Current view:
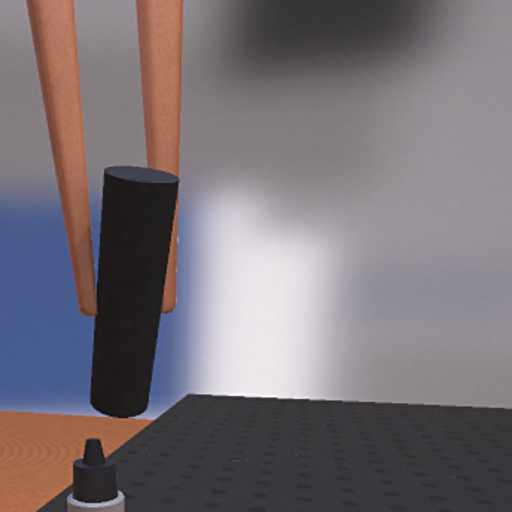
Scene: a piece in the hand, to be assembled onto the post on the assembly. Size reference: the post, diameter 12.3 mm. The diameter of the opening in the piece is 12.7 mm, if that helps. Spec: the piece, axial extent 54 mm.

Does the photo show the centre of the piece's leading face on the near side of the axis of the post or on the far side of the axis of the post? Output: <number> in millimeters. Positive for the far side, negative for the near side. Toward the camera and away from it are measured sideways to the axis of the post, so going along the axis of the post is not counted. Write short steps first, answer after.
Leading end at x=118, y=403, post at x=93, y=439
Gap along the axis ≈ 7.8 mm
Pushed straight on, it lands at x=119, y=431
Its miss has a component of 7.2 px to the far side
Scale that way ≈ 0.87 px/mm
Offset = 7.2 / 0.87 = 8.3 mm
=> +8.3
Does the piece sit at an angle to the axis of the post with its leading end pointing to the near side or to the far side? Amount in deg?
far side, 21°
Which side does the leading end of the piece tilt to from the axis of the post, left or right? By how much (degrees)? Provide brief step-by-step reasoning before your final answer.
Leading end at x=118, y=403
50 mm back along its center line: x=139, y=195
If it were straight, that would be at x=112, y=192
The difference has a component of 23.4 px right
At about 4.46 px/mm, that's 23.4 / 4.46 = 5.2 mm
Its back end leans asin(5.2 / 50) = 6° that way, so its leading end points left
=> left, 6°
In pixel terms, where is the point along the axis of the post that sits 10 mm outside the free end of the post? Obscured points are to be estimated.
x=91, y=401
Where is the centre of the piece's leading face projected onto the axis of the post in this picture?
x=91, y=409
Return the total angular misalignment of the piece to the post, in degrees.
21°
